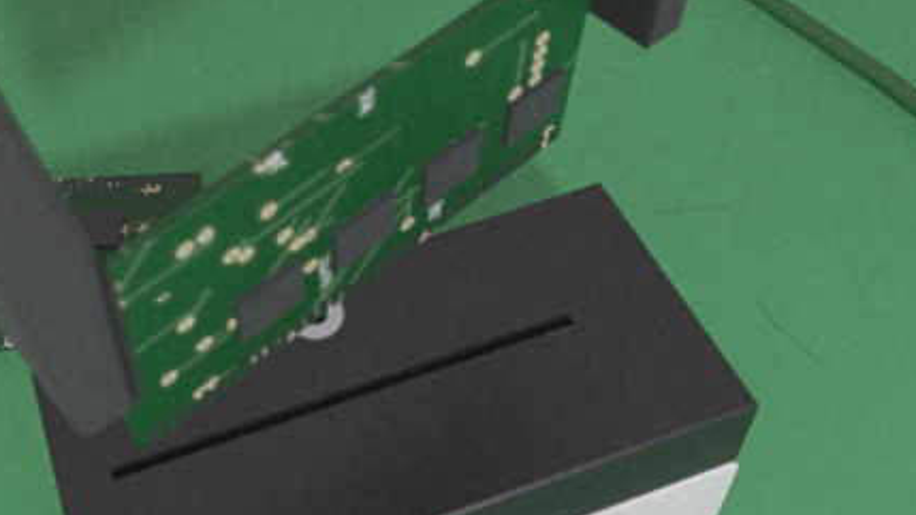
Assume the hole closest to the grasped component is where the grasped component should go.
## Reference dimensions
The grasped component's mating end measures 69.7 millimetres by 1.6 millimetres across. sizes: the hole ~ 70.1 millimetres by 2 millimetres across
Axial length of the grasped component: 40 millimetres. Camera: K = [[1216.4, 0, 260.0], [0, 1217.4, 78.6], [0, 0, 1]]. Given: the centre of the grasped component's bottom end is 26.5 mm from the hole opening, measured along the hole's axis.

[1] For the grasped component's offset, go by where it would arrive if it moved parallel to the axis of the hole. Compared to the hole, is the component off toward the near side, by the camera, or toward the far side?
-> Toward the far side, 0.8 mm.
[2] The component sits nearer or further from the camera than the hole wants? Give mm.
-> Further, 0.8 mm.
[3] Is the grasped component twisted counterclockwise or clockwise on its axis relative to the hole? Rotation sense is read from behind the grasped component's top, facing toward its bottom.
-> counterclockwise
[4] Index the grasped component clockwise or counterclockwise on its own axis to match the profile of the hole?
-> clockwise
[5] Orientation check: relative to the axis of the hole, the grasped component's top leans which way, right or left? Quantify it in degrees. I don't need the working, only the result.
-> right, 0.4°
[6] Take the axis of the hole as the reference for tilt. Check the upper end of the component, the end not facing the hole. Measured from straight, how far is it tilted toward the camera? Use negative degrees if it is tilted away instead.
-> 6.4°
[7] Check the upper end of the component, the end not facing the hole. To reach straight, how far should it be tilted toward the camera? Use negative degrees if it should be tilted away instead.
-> -6.4°
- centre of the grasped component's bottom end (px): (362, 279)
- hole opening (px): (350, 393)
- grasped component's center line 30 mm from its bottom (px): (364, 142)
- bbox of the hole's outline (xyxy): [116, 315, 568, 478]
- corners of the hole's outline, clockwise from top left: (116, 465), (561, 315), (568, 325), (120, 478)
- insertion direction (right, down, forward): [0.06, 0.70, 0.71]
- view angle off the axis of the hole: 30.3°
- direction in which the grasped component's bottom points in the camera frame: [0.06, 0.62, 0.78]
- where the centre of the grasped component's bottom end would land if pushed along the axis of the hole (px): (362, 388)
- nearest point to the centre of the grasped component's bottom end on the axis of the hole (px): (348, 284)
